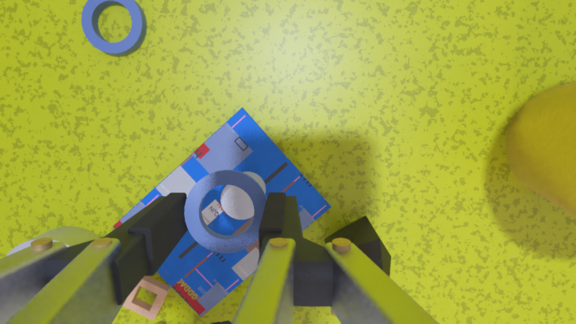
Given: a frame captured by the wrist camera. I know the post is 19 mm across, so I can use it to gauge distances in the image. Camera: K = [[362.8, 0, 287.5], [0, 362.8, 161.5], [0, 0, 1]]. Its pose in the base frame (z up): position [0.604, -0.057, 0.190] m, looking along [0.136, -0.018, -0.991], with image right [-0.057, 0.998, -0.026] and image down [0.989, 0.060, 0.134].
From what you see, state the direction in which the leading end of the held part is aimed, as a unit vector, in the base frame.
[0.11, -0.09, -0.99]
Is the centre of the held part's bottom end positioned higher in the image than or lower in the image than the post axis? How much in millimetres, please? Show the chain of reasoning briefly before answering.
Leading end at (228, 209), post at (240, 199)
Gap along the axis ≈ 30.1 mm
Pushed straight on, it lands at (240, 192)
Its miss has a component of 7.5 px toward the top of the picture
Scale that way ≈ 2.11 px/mm
Offset = 7.5 / 2.11 = 3.6 mm
=> 3.6 mm higher
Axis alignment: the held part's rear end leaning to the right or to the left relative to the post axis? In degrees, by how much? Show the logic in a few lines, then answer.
Leading end at (228, 209)
10 mm back along its center line: (225, 214)
If it were straight, that would be at (222, 216)
The difference has a component of 2.7 px to the right
At about 2.82 px/mm, that's 2.7 / 2.82 = 1.0 mm
Its rear end leans asin(1.0 / 10) = 6° that way, so its leading end points to the left
=> 6 degrees right
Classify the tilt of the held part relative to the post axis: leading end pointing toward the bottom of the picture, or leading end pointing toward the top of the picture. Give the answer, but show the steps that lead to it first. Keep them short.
Leading end at (228, 209)
10 mm back along its center line: (225, 214)
If it were straight, that would be at (222, 216)
The difference has a component of 2.8 px toward the top of the picture
At about 2.75 px/mm, that's 2.8 / 2.75 = 1.0 mm
Its rear end leans asin(1.0 / 10) = 6° that way, so its leading end points toward the bottom of the picture
=> Down
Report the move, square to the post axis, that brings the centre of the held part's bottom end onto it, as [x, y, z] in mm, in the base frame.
[3.6, 0.4, 0.0]
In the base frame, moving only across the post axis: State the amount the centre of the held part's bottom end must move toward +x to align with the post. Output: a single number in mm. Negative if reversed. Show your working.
Move to the right ≈ 0.2 mm, along [-0.06, 1.00, 0.00]
Move toward the bottom of the picture ≈ 3.6 mm, along [1.00, 0.06, 0.00]
x: 0.2 × -0.06 + 3.6 × 1.0 = 3.6 mm
=> 3.6
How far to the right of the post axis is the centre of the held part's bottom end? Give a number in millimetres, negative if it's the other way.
-0.2
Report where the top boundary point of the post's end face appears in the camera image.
(240, 179)
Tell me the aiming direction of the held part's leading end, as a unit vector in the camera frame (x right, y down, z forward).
[-0.07, -0.03, 1.00]
